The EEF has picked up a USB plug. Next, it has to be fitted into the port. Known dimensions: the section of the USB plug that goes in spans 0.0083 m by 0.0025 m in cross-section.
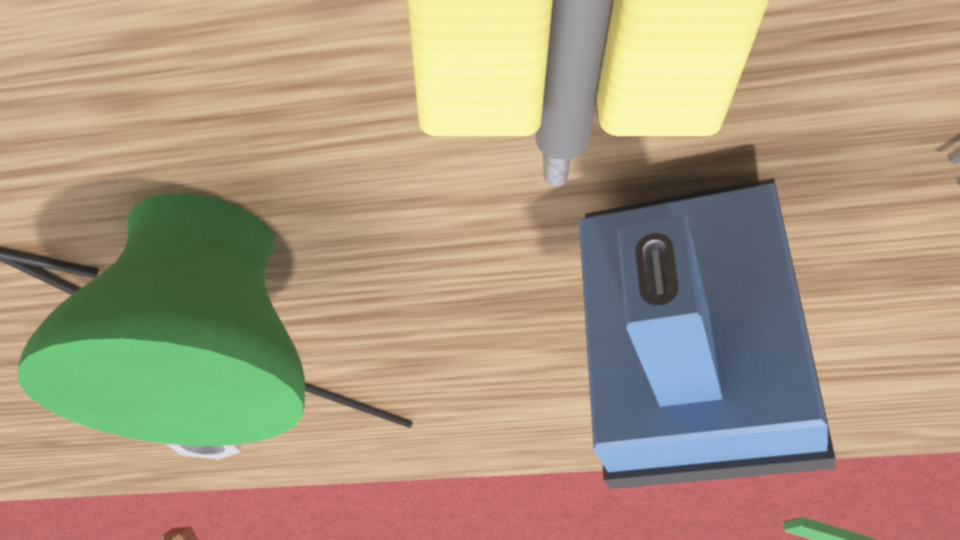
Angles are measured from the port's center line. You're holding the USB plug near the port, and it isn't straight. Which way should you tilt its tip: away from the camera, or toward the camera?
toward
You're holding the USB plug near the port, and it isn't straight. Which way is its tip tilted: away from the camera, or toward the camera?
away
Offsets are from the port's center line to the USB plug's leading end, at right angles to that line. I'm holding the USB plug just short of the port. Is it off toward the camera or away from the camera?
It's off away from the camera.
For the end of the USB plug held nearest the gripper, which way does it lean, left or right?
right
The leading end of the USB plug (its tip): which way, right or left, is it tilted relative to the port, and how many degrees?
Left, 18.5°
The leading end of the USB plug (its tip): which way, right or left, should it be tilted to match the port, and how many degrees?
Right, 18.5°
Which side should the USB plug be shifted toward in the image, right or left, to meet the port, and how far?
Right, 6.4 mm
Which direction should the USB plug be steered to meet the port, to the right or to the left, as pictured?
It should be steered to the right.
